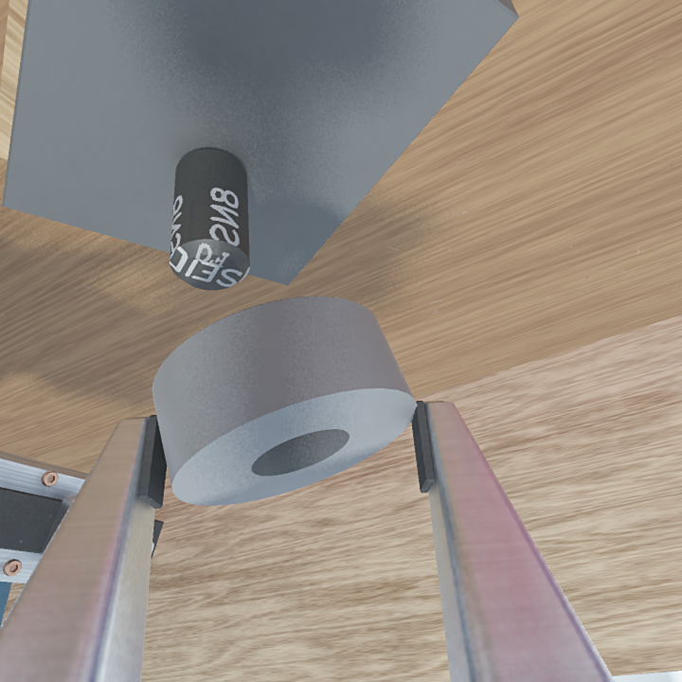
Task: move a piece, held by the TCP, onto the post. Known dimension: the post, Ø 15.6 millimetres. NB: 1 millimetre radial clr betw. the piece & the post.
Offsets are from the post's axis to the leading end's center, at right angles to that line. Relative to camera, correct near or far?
Near

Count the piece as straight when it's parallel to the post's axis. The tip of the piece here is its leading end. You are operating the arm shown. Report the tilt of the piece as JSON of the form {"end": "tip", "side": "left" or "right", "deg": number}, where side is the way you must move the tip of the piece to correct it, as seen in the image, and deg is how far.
{"end": "tip", "side": "right", "deg": 14}

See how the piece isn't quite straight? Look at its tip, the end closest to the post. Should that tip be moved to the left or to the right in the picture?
Right

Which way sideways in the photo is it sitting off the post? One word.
right

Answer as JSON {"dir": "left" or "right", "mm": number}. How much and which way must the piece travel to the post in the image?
{"dir": "left", "mm": 11.3}
